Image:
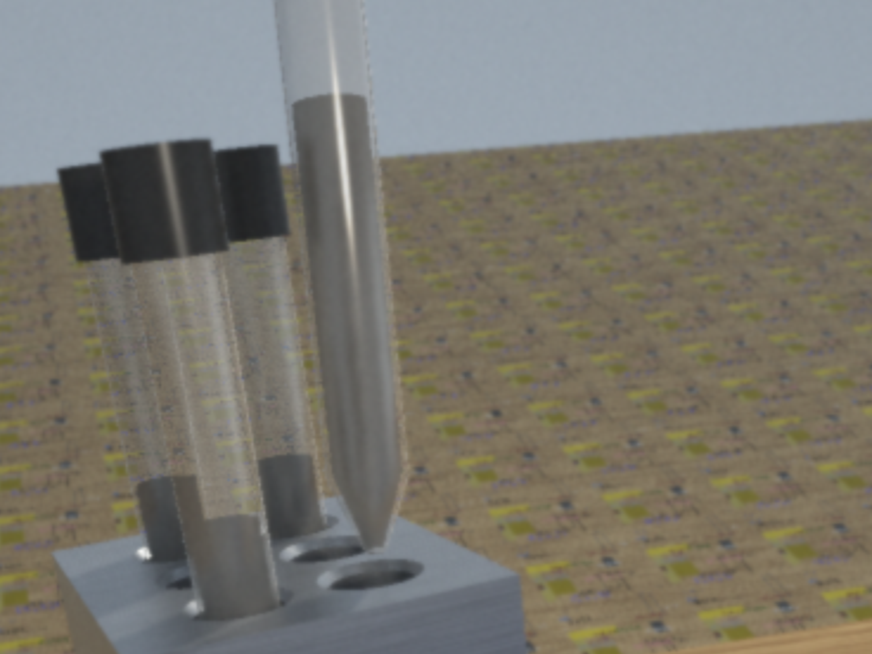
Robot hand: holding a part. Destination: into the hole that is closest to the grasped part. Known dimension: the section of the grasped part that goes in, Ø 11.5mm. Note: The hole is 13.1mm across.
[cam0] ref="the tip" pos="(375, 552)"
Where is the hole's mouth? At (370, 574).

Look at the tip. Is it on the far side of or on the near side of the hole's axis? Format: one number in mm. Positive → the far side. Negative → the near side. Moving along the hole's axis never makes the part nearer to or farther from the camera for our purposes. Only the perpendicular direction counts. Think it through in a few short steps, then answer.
Tip at (375, 552), hole at (370, 574)
Gap along the axis ≈ 3.9 mm
Pushed straight in, it lands at (379, 579)
Its miss has a component of 6.8 px to the near side
Scale that way ≈ 1.81 px/mm
Offset = 6.8 / 1.81 = 3.8 mm
So: -3.8

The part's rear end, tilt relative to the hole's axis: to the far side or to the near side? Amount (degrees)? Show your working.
If it were straight, the part would be seen about 76° from end-on
It's seen about 85° from end-on
Its rear end leans 85 - 76 = 9° to the far side, so its tip points to the near side
So: far side, 9°

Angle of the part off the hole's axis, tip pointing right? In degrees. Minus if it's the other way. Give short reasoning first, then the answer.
Tip at (375, 552)
50 mm back along its center line: (336, 172)
If it were straight, that would be at (322, 167)
The difference has a component of 13.3 px right
At about 7.74 px/mm, that's 13.3 / 7.74 = 1.7 mm
Its rear end leans asin(1.7 / 50) = 2° that way, so its tip points left
So: -2

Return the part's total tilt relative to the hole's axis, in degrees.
9°
